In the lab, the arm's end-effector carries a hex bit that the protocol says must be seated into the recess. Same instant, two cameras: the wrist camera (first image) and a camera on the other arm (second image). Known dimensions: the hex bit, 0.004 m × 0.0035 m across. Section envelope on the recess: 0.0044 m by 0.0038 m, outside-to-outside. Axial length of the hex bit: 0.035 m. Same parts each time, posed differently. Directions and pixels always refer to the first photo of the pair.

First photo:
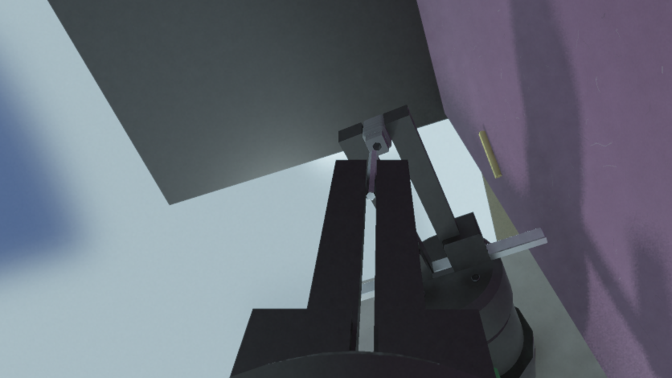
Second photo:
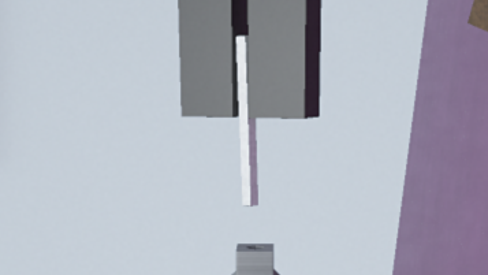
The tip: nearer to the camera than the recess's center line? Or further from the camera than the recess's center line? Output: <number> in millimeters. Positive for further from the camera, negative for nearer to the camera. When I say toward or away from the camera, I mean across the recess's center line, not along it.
-0.8
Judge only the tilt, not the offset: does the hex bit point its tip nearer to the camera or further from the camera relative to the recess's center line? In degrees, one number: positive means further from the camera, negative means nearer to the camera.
-1.4
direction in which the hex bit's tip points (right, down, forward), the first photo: [0.03, -0.47, 0.88]

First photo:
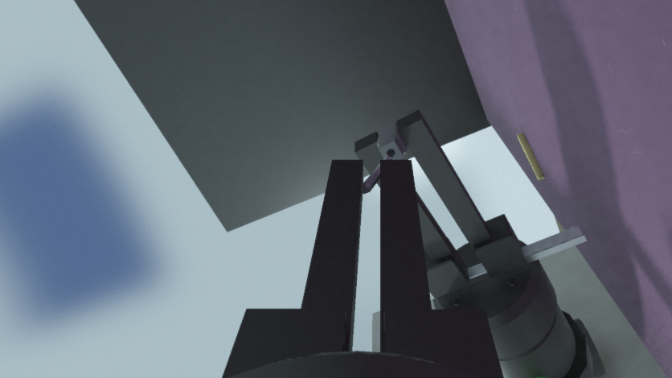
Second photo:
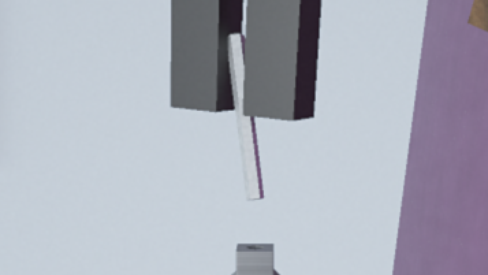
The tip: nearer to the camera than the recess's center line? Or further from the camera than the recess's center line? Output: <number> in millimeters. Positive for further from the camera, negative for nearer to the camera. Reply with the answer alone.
-1.0
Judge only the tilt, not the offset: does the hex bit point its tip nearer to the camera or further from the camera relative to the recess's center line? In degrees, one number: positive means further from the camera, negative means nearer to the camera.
3.6
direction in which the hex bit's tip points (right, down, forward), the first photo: [0.27, -0.33, 0.91]

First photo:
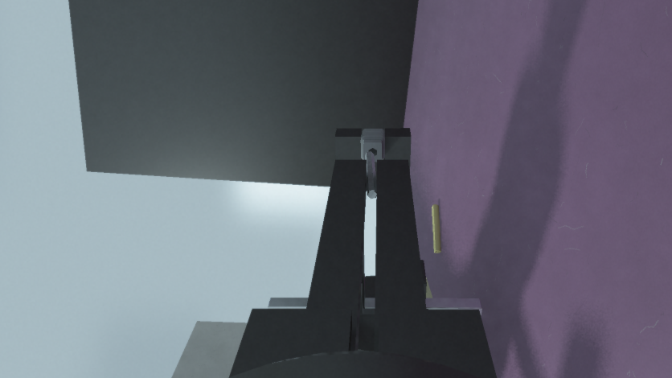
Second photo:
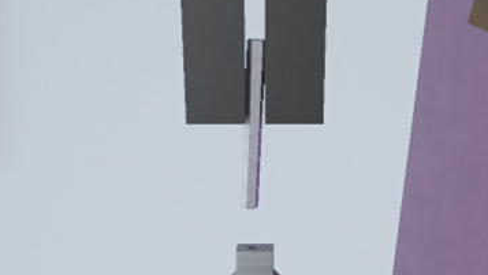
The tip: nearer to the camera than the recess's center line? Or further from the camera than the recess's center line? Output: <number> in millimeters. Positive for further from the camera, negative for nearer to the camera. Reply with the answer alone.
-1.2
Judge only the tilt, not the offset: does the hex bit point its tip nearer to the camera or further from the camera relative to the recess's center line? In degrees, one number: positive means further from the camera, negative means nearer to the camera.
-8.1
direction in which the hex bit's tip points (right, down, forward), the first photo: [-0.04, -0.44, 0.90]

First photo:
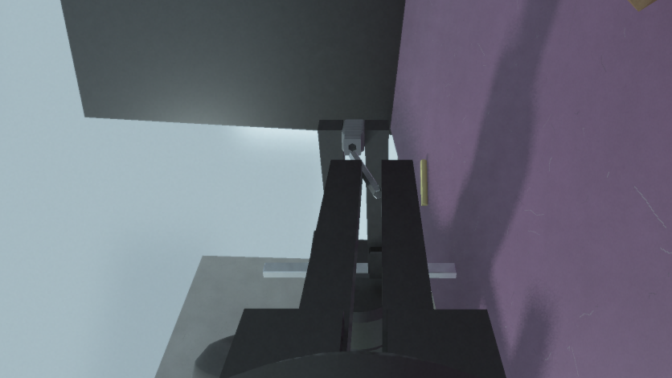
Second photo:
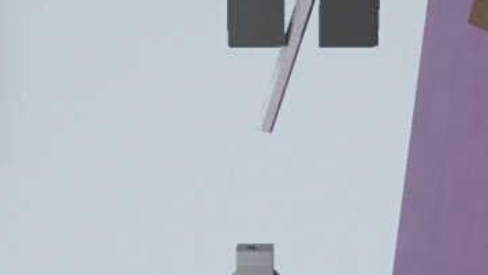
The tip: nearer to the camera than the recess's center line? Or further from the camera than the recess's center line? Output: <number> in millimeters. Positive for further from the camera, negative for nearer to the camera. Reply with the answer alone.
-7.8
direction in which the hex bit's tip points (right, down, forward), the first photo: [-0.30, -0.44, 0.85]
